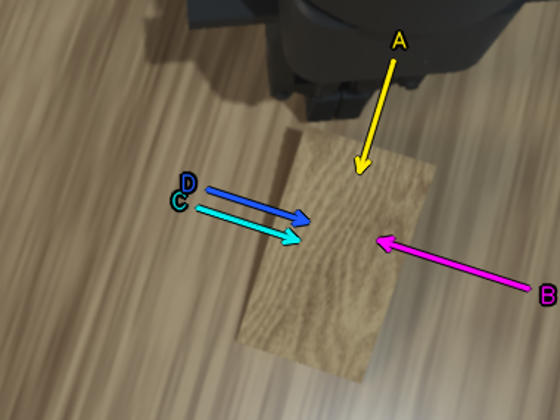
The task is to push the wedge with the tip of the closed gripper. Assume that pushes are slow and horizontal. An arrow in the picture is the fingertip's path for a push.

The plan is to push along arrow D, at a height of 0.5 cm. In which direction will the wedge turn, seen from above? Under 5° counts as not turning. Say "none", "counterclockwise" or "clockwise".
none
